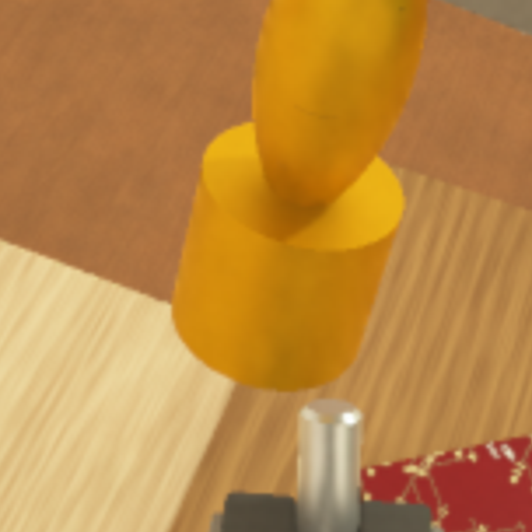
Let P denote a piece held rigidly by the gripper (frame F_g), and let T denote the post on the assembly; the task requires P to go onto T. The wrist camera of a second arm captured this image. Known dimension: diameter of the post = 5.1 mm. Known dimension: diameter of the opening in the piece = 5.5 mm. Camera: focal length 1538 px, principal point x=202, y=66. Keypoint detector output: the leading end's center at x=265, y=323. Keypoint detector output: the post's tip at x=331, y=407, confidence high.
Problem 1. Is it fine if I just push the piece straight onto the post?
Not yet. Swing the piece's rear end 10° left and 26° to the far side, pivoting on its leading end. Move the piece 5.5 mm right and 7.3 mm to the far side. Then guide it straight on.
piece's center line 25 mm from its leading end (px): x=337, y=54
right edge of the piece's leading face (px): x=359, y=340
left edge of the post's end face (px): x=307, y=405
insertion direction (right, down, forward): [-0.03, 0.99, 0.12]
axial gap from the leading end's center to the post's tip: 8.9 mm
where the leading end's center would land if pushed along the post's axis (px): x=261, y=434
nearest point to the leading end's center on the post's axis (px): x=335, y=301
